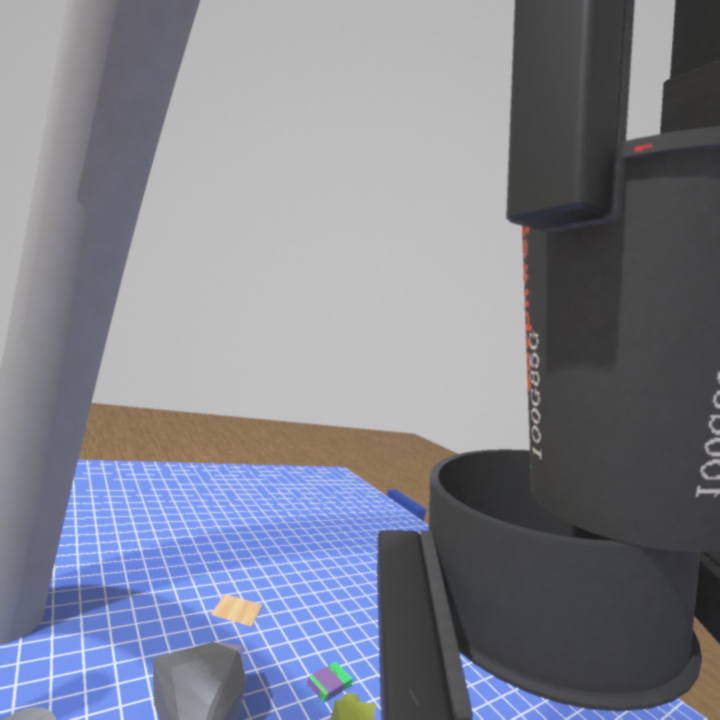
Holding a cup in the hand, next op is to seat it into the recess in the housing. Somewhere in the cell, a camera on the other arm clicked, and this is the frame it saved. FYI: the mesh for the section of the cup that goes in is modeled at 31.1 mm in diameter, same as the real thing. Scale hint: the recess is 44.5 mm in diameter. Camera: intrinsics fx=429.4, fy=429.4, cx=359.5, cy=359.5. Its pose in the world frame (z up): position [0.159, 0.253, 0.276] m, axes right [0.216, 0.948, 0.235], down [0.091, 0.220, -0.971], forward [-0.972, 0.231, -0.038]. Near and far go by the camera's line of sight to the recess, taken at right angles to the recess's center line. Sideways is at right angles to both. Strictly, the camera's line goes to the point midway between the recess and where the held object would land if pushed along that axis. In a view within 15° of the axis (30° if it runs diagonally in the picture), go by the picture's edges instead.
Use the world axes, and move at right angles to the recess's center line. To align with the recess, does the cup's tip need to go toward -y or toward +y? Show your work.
Move to the right ≈ -12.5 mm, along [0.66, 0.73, 0.17]
Move away from the viewer ≈ 4.5 mm, along [-0.75, 0.64, 0.15]
y: -12.5 × 0.73 + 4.5 × 0.64 = -6.2 mm
=> -y
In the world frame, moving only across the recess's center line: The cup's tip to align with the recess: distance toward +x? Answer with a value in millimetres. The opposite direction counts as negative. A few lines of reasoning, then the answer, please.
Move to the right ≈ -12.5 mm, along [0.66, 0.73, 0.17]
Move away from the viewer ≈ 4.5 mm, along [-0.75, 0.64, 0.15]
x: -12.5 × 0.66 + 4.5 × -0.75 = -11.6 mm
=> -11.6
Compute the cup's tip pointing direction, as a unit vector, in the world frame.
[-0.01, 0.22, -0.98]
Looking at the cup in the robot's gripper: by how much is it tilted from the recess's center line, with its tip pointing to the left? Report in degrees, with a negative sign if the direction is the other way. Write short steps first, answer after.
Tip at (625, 504)
50 mm back along its center line: (649, 214)
If it were straight, that would be at (646, 215)
The difference has a component of 3.8 px to the right
At about 7.23 px/mm, that's 3.8 / 7.23 = 0.5 mm
Its back end leans asin(0.5 / 50) = 1° that way, so its tip points to the left
=> 1
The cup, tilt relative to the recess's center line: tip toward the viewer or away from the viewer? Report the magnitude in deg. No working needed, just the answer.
0°
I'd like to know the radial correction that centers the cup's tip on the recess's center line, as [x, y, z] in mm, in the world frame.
[-11.6, -6.2, -1.4]
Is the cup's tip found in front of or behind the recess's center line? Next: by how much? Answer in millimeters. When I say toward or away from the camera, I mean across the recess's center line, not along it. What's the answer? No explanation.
in front, 4.5 mm
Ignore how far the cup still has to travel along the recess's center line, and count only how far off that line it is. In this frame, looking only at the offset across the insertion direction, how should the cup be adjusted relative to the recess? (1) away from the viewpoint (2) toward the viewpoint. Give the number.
1
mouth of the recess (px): (550, 484)
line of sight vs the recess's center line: 71°
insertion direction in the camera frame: [-0.01, 1.00, 0.09]
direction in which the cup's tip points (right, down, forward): [-0.02, 0.99, 0.10]
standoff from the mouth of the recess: 0.3 mm
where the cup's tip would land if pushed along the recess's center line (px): (625, 506)
